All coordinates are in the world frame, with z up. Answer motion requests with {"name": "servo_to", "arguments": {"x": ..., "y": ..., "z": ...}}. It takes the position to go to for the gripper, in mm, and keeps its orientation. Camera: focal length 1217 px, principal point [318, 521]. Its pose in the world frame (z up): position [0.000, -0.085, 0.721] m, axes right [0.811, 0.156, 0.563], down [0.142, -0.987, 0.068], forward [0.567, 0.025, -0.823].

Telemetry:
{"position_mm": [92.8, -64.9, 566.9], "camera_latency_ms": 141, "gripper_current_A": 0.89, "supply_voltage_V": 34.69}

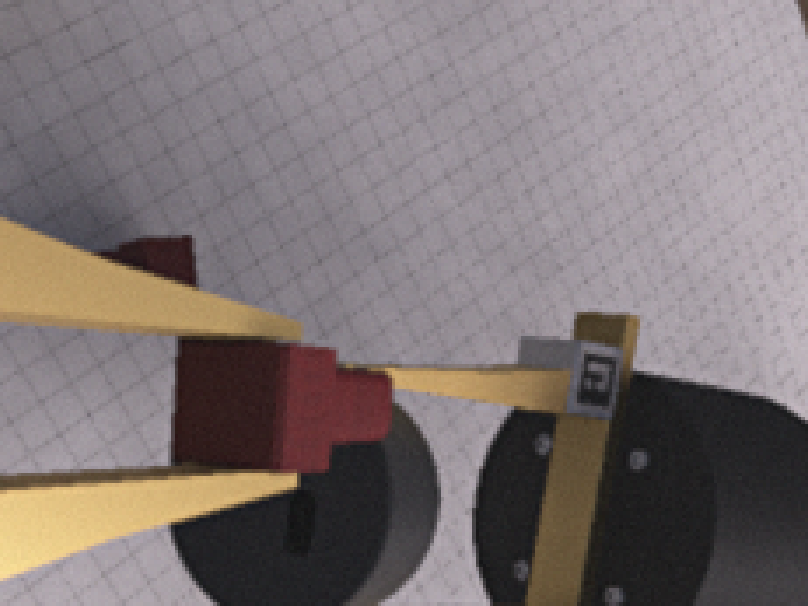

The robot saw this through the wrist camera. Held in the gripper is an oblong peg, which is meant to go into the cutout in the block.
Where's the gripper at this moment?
[92.8, -64.9, 566.9]

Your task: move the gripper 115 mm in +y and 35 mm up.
{"name": "servo_to", "arguments": {"x": 92.8, "y": 50.1, "z": 601.9}}

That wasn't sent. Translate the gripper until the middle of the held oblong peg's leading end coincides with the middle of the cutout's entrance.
{"name": "servo_to", "arguments": {"x": 94.2, "y": -87.7, "z": 545.4}}
